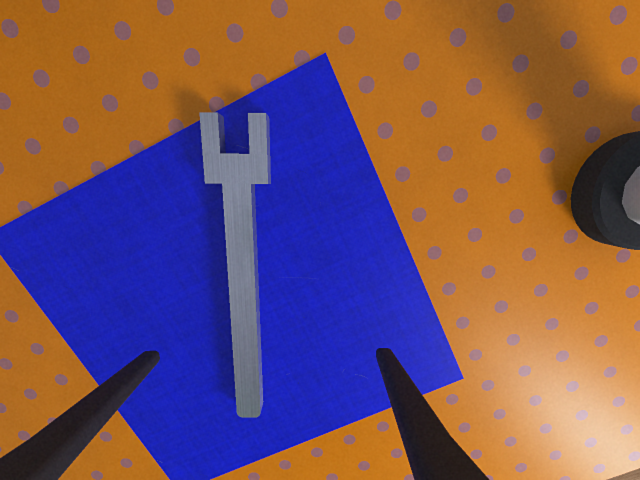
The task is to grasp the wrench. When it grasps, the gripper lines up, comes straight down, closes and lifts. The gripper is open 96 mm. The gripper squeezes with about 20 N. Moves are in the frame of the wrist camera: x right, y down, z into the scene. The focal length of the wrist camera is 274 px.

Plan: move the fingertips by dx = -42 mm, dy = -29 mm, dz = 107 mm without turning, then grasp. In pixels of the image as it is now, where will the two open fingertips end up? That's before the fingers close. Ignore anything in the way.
(184, 266) and (299, 265)

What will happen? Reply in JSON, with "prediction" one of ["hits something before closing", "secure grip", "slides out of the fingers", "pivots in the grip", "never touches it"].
{"prediction": "secure grip"}

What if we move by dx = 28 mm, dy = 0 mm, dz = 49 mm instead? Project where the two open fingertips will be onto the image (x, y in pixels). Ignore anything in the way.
(249, 322) and (404, 320)

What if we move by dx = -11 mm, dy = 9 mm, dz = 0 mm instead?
(134, 375) and (350, 372)

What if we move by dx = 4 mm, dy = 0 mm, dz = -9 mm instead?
(156, 364) and (388, 362)

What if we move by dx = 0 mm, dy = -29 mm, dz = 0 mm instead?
(159, 290) and (375, 287)
